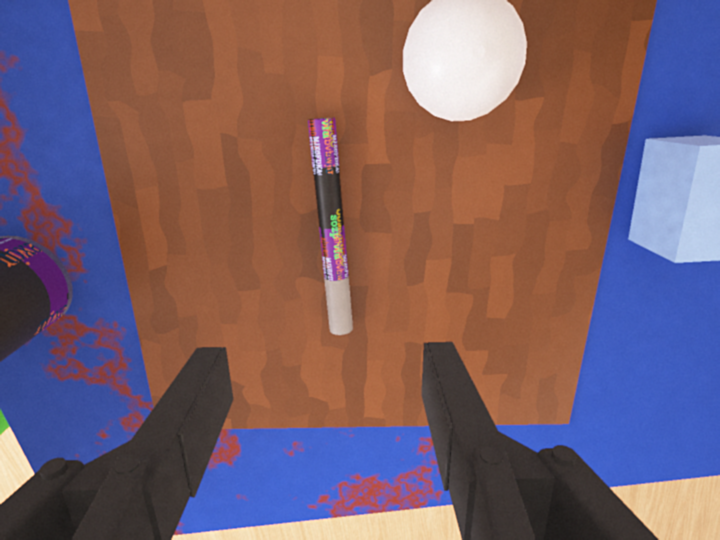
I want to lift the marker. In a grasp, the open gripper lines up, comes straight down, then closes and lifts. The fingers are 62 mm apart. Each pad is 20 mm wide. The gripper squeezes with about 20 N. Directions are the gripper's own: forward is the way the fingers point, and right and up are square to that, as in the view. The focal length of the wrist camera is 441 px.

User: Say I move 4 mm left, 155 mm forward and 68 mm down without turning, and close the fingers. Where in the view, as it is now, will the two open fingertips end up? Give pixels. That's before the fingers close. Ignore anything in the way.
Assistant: (293, 328) and (380, 326)

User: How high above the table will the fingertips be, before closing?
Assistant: 6 mm

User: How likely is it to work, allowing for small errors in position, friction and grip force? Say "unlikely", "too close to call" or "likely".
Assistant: likely

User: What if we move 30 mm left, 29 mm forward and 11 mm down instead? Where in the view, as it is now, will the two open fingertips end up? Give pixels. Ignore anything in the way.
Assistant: (176, 357) and (335, 353)

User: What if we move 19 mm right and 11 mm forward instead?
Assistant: (292, 353) and (471, 349)

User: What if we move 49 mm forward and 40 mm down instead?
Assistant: (268, 386) and (403, 383)

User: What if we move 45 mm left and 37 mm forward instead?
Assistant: (140, 322) and (295, 318)

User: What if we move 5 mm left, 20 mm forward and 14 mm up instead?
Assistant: (224, 307) and (400, 304)

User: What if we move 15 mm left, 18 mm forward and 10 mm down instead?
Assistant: (205, 370) and (373, 366)

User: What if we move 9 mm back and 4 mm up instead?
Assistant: (220, 381) and (427, 376)
